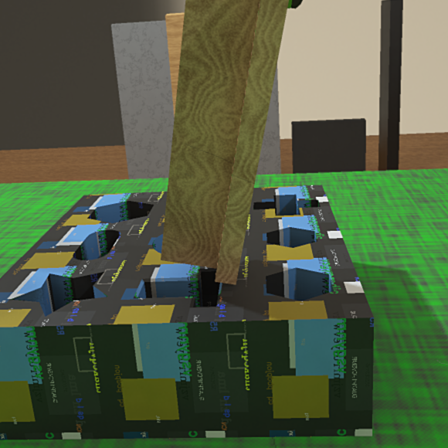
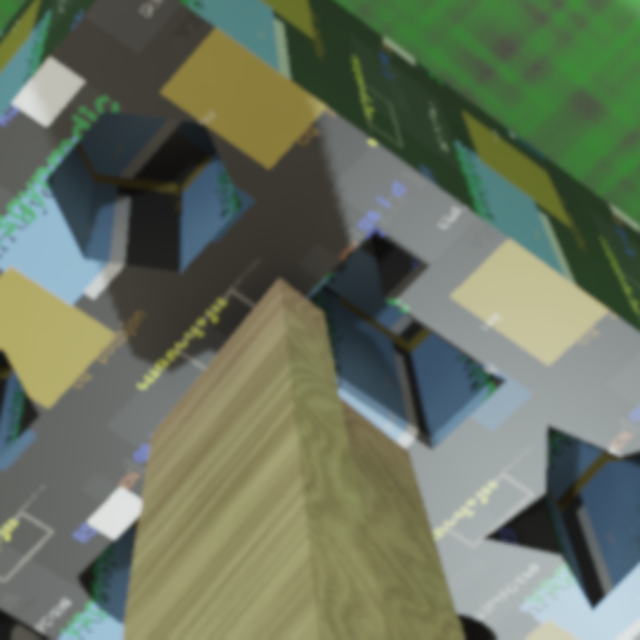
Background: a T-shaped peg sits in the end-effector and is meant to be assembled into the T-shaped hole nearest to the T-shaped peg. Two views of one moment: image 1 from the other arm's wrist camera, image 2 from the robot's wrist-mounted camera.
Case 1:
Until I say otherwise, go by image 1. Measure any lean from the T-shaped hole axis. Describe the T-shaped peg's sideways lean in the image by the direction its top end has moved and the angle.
Right, 10°

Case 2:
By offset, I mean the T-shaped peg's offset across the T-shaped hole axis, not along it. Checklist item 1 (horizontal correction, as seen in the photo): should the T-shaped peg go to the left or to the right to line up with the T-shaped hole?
Left

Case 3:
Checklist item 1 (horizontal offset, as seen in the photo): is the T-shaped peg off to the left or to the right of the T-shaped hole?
Right

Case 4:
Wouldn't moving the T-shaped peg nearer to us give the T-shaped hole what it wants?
Yes

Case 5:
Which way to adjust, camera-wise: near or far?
Near.

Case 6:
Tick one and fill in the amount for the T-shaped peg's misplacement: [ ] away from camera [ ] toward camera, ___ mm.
Away from camera, 11.6 mm

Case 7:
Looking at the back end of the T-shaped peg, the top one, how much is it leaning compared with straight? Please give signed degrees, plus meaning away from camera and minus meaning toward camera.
-15°

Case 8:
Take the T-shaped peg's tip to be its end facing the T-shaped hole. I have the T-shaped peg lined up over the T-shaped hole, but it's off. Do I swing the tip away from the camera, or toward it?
Toward the camera.

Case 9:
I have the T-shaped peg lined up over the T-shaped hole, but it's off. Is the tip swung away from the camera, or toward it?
Away from the camera.
